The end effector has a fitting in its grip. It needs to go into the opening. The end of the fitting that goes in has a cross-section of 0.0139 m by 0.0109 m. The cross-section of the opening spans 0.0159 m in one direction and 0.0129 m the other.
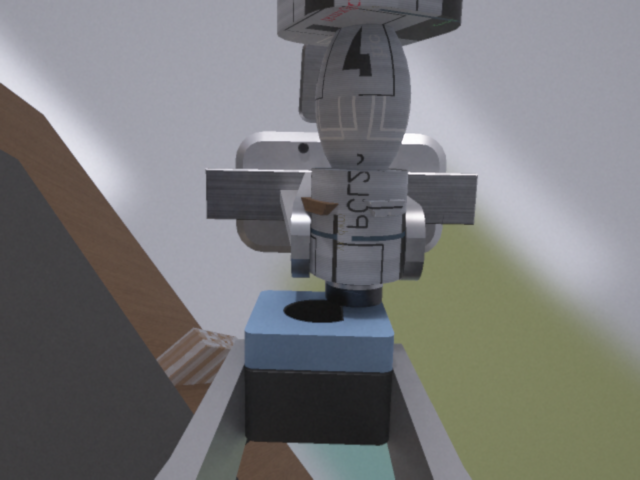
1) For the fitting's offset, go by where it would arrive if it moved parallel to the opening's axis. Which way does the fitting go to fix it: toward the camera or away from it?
Toward the camera, 4.6 mm.
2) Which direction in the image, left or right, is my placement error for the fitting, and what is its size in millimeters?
Right, 8.0 mm
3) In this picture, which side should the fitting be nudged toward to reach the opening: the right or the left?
It should be nudged toward the left.
